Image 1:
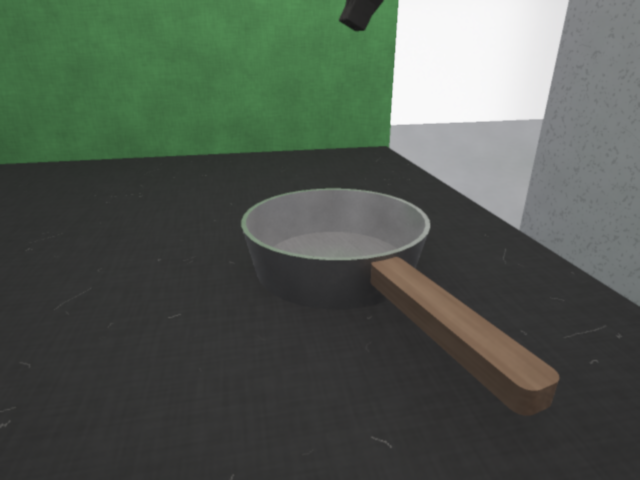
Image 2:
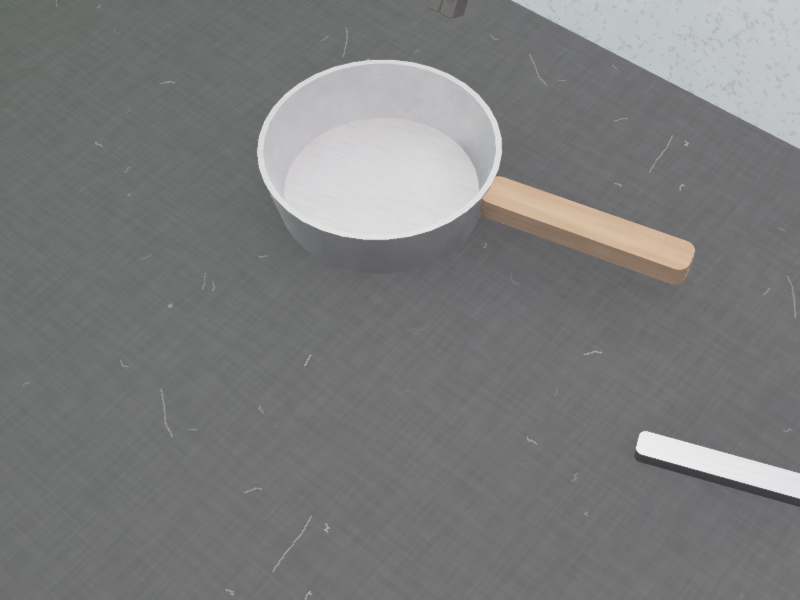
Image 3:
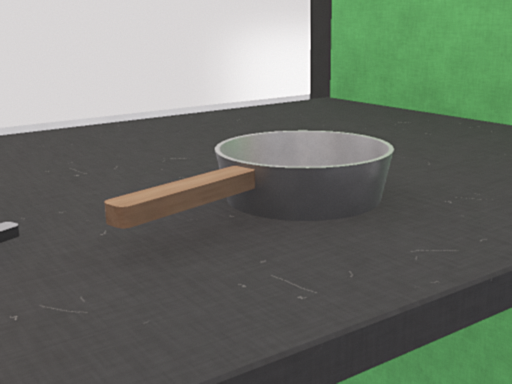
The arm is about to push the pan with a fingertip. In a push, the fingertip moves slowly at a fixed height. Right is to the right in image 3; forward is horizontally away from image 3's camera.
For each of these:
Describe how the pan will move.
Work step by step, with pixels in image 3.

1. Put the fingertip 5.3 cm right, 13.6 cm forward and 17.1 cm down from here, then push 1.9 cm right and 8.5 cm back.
Center of mass: [296, 182]
Path: [304, 160] to [332, 181]
Looking along the push, its line passes 4.0 cm left of the center of mass.
Pushing on the left turns it clockwise.
Answer: It slides, and turns clockwise by about 35° (seen from above).
